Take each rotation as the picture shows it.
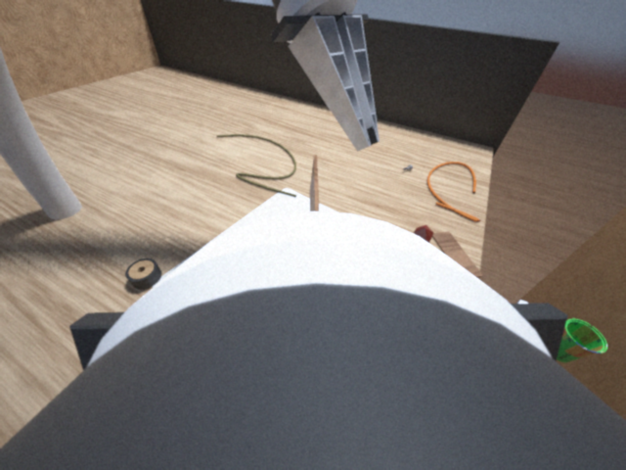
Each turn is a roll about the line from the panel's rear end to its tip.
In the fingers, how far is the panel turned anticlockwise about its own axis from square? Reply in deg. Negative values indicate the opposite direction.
-7.5
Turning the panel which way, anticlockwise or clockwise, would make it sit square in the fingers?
anticlockwise
